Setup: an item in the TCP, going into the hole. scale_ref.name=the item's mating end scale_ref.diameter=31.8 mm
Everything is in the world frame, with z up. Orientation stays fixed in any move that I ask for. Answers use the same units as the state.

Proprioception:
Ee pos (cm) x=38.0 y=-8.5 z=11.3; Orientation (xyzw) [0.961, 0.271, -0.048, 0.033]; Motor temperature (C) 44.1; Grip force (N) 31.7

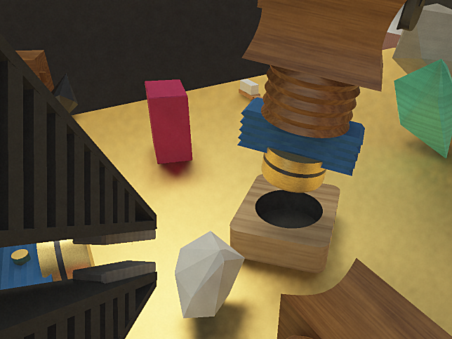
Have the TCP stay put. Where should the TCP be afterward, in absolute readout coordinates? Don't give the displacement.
x=38.0 y=-8.5 z=11.3
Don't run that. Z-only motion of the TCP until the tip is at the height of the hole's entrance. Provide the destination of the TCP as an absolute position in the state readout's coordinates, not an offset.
x=38.0 y=-8.5 z=9.3
